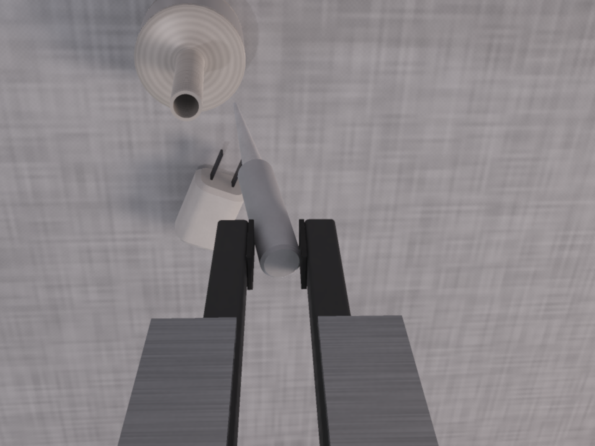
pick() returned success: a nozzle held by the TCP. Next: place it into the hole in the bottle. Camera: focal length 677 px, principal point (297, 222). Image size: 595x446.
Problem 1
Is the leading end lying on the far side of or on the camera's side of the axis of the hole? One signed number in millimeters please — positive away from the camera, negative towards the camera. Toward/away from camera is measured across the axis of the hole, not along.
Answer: -2

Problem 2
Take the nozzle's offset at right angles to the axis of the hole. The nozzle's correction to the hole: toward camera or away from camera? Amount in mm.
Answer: Away from camera, 2 mm.

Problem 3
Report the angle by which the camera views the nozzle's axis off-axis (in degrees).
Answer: 27 deg

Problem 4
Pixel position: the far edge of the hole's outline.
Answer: (186, 118)

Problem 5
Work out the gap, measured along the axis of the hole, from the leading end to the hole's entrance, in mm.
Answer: 0 mm

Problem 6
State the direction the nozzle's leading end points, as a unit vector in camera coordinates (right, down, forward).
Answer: [-0.20, -0.58, 0.79]

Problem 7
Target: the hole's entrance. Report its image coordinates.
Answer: (186, 106)

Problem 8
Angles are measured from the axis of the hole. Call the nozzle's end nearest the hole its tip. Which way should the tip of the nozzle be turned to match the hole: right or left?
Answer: Right

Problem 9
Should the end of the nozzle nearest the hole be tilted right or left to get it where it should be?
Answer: right

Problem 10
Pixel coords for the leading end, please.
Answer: (235, 104)

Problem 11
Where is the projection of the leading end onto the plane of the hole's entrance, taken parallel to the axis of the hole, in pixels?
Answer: (235, 104)

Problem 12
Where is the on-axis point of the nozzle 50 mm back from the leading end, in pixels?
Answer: (253, 168)

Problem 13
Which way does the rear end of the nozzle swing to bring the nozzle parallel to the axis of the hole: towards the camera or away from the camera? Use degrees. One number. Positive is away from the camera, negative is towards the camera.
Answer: -4

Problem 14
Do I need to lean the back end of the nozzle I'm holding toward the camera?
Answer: Yes.

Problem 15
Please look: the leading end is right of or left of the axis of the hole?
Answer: right

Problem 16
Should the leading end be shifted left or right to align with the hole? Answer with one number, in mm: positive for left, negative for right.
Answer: 20

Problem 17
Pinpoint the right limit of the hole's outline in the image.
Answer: (199, 106)
